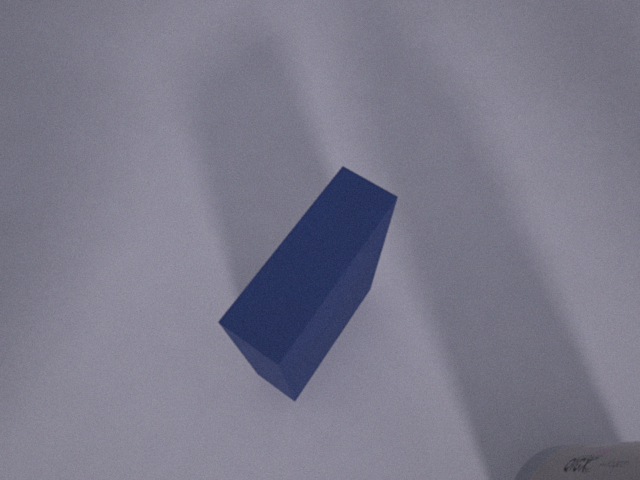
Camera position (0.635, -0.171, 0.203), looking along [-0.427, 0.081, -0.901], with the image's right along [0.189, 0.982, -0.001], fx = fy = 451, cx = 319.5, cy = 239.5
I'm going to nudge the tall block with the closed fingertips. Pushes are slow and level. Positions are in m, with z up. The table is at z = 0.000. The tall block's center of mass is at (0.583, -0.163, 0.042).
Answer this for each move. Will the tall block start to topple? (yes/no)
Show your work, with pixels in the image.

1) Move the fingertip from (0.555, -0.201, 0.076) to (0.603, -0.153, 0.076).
Center of mass: (315, 301)
Path: (183, 208) to (360, 324)
The push is 0.076 m up, and the edge of the base is 0.011 m past the center of mass.
Tipping takes table friction over about 0.1, and most tables have more.
Answer: yes
